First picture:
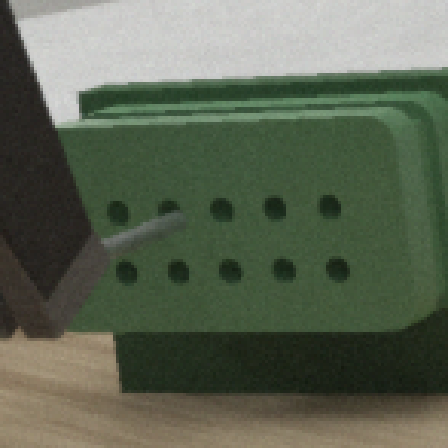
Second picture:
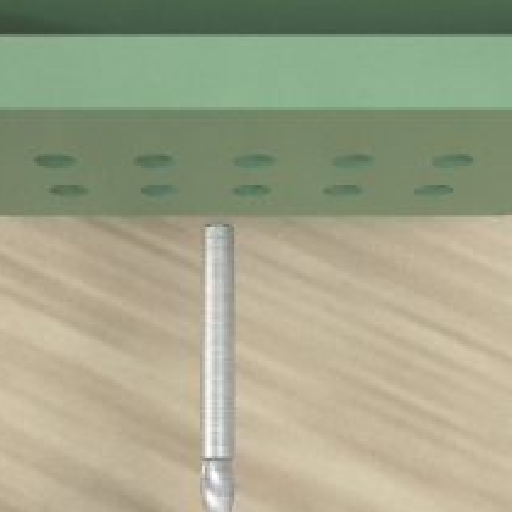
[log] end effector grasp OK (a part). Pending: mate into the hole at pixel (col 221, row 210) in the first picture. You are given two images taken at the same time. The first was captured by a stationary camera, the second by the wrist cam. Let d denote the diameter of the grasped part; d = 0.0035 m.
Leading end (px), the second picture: [217, 226]
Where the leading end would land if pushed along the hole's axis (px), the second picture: [217, 161]
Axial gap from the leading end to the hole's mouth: 7.2 mm
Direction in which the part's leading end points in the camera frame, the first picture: [0.41, -0.20, 0.89]
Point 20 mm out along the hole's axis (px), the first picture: [155, 237]
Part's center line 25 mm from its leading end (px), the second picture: [217, 469]
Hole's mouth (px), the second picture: [254, 161]

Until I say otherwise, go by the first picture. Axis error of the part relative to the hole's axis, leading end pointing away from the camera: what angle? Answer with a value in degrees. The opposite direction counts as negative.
0
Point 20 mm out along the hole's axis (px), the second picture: [255, 347]
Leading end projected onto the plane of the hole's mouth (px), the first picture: [202, 211]
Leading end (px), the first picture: [179, 221]

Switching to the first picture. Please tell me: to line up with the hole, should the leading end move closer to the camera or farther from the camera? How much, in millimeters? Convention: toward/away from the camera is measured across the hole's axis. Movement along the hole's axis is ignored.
Closer, 3.7 mm

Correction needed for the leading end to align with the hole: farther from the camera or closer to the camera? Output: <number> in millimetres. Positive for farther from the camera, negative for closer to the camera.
-3.7

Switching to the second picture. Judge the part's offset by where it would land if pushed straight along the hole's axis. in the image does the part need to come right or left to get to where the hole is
right
